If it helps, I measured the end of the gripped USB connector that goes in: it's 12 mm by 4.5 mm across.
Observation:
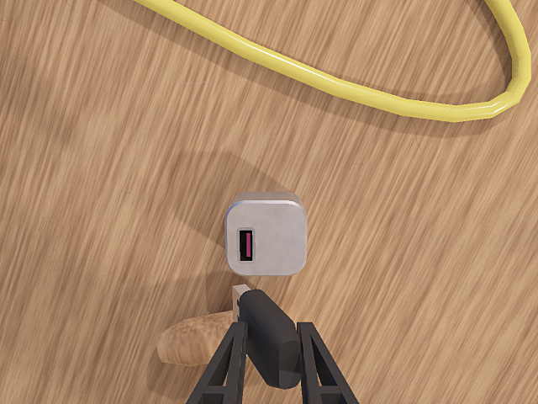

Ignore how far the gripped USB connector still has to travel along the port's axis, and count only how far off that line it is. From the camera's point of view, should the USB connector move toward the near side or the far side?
Toward the near side.
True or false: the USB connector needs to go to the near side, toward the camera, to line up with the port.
True
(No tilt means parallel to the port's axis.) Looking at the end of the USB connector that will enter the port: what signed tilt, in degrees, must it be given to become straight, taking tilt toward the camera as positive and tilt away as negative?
4.8°
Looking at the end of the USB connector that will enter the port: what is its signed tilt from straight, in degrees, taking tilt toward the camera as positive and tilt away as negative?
-4.8°
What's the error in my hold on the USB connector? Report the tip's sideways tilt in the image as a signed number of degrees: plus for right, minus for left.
-21.9°
